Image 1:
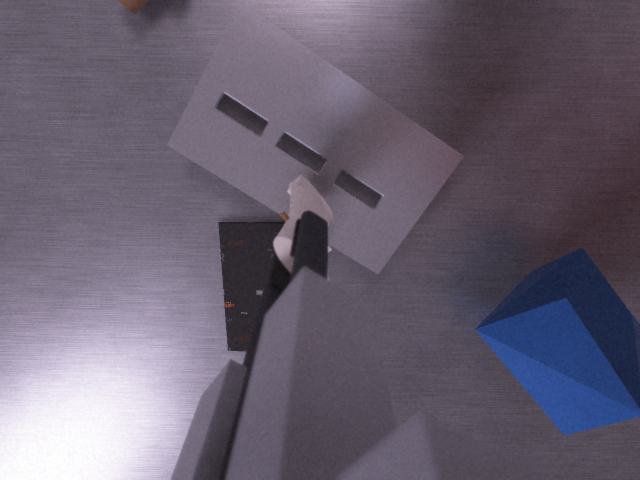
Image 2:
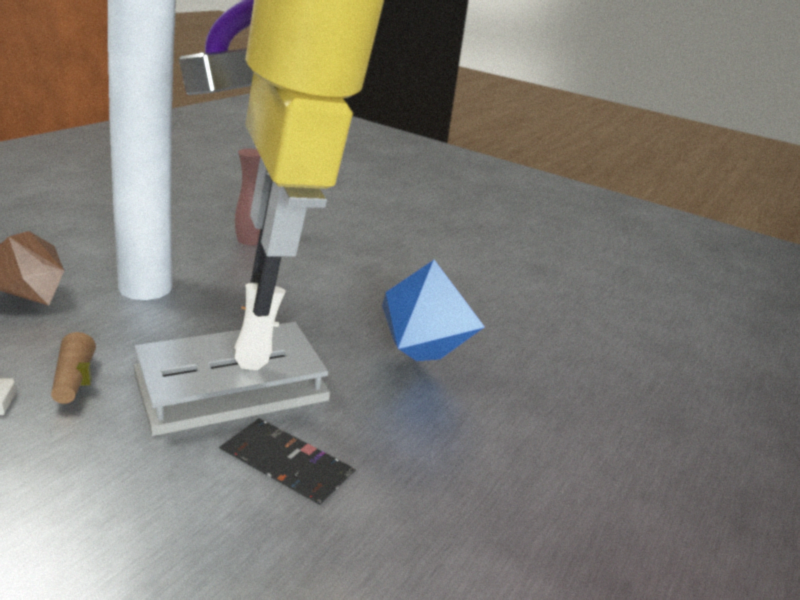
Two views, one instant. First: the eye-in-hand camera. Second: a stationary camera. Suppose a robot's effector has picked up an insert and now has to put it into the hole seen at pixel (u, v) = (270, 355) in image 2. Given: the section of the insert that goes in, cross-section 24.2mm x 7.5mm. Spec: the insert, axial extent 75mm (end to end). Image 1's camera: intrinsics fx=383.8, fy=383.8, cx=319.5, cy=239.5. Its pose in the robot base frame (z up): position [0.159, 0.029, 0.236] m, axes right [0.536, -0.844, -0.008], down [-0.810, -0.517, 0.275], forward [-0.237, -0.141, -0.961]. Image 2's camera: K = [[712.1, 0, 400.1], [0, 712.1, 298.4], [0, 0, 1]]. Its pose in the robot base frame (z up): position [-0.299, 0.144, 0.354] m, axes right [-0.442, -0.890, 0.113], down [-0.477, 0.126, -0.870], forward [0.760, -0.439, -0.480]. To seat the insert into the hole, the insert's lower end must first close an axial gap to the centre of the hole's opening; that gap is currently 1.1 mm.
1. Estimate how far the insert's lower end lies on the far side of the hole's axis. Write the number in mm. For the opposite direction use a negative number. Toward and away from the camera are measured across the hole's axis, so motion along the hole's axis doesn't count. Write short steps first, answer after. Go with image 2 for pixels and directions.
Tip at (249, 367), hole at (270, 355)
Gap along the axis ≈ 1.1 mm
Pushed straight in, it lands at (249, 368)
Its miss has a component of 13.5 px toward the camera
Scale that way ≈ 0.75 px/mm
Offset = 13.5 / 0.75 = 18.0 mm
Answer: -18.0

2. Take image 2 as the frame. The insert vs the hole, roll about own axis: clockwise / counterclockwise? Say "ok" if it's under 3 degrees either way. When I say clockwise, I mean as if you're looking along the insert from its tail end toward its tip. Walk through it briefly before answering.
Across its tip, its midline runs from (241, 366) to (257, 368)
Matched to the hole, that would run from (242, 368) to (257, 366)
So it's rolled about 19° clockwise
Answer: clockwise

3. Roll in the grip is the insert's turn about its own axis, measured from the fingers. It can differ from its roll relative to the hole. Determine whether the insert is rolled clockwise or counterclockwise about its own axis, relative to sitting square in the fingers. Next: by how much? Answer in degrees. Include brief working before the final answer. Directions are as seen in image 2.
Across its tip, its midline runs from (241, 366) to (257, 368)
Square in the fingers, that would run from (242, 368) to (257, 367)
So it's rolled about 16° clockwise
Answer: clockwise, 16 degrees

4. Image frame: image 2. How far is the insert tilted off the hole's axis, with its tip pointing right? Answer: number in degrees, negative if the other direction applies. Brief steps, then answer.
Tip at (249, 367)
30 mm back along its center line: (255, 337)
If it were straight, that would be at (250, 333)
The difference has a component of 5.8 px right
At about 1.41 px/mm, that's 5.8 / 1.41 = 4.1 mm
Its tail end leans asin(4.1 / 30) = 8° that way, so its tip points left
Answer: -8

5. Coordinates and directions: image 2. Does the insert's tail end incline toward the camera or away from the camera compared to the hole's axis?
toward

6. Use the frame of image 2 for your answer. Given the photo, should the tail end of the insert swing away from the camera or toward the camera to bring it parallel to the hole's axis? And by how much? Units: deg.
away, 8 degrees

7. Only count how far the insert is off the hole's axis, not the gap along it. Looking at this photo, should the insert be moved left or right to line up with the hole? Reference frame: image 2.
It should be moved right.

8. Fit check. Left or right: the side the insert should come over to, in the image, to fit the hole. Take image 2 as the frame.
Right
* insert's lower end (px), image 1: (312, 190)
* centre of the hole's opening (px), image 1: (358, 189)
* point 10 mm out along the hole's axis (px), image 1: (360, 193)
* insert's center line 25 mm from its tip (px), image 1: (309, 209)
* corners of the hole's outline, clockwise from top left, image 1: (342, 170), (382, 196), (373, 209), (333, 183)
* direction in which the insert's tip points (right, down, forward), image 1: [0.02, -0.46, 0.89]
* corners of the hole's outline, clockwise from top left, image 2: (253, 355), (284, 350), (287, 355), (256, 361)
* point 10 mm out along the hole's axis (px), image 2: (270, 344)
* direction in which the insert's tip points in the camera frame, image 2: [-0.27, 0.78, 0.56]
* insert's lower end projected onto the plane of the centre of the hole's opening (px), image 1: (312, 190)

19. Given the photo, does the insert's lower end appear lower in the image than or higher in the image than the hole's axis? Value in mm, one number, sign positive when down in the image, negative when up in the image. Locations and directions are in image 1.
+0.1
